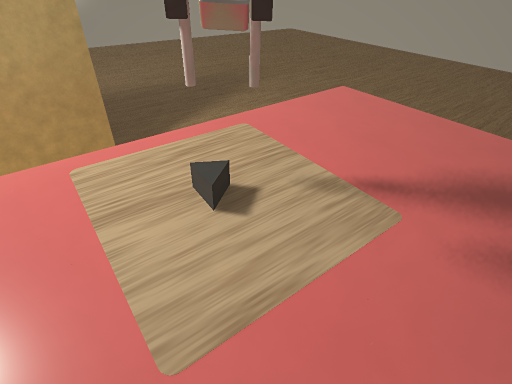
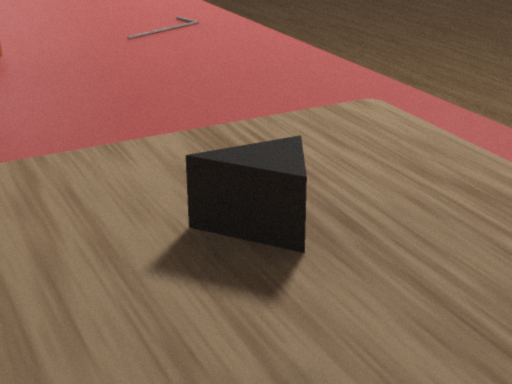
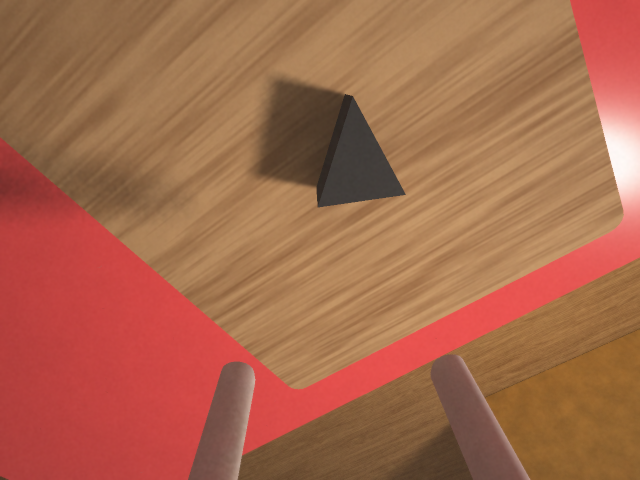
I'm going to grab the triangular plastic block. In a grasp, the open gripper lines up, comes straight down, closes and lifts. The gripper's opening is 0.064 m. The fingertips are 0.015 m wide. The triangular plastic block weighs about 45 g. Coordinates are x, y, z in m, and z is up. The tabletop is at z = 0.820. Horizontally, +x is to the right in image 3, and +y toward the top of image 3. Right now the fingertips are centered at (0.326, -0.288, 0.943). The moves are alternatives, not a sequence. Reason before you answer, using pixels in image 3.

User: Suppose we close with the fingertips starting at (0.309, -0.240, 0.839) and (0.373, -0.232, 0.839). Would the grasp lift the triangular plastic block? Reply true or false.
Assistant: Open fingertips: (300, 169) and (408, 155)
Their height above the table: 0.019 m
Way in: clear.
The fingers overlap it by 0.018 m from their tips.
Width at the pads: 0.035 m
Once gripped, the pads press on it about 25° from head-on.
Weight: about 45 g
Center of mass: (354, 161), 0.000 m horizontally from the middle of where it's gripped
The pads can hold that.
Answer: true

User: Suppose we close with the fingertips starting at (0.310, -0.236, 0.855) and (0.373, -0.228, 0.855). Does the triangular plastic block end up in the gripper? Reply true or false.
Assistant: Open fingertips: (299, 169) and (418, 153)
Their height above the table: 0.035 m
Way in: clear.
The fingers overlap it by 0.003 m from their tips.
They meet a corner or a slope.
That's too steep for friction to hold.
Answer: false

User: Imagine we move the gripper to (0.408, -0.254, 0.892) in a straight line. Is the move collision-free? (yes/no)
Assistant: Path of the gripper's tip: (343, 372) to (510, 225)
Height above the table: 0.123 m to 0.072 m
Nothing is in the way.
Answer: yes

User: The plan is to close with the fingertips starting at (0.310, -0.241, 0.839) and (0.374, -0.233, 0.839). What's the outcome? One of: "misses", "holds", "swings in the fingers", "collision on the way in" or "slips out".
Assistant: Open fingertips: (301, 171) and (409, 157)
Their height above the table: 0.019 m
Way in: clear.
The fingers overlap it by 0.019 m from their tips.
Width at the pads: 0.037 m
Once gripped, the pads press on it about 25° from head-on.
Weight: about 45 g
Center of mass: (354, 161), 0.002 m horizontally from the middle of where it's gripped
The pads can hold that.
Answer: holds

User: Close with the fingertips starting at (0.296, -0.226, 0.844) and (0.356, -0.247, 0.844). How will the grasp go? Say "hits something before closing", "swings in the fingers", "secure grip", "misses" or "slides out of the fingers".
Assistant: Open fingertips: (274, 147) and (379, 183)
Their height above the table: 0.024 m
Way in: a finger hits the triangular plastic block at (382, 193).
Answer: hits something before closing

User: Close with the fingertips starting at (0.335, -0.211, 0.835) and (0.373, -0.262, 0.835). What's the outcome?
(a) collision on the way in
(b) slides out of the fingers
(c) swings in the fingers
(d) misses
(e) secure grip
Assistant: Open fingertips: (344, 116) and (400, 201)
Their height above the table: 0.015 m
Way in: a finger hits the triangular plastic block at (346, 122).
Answer: a
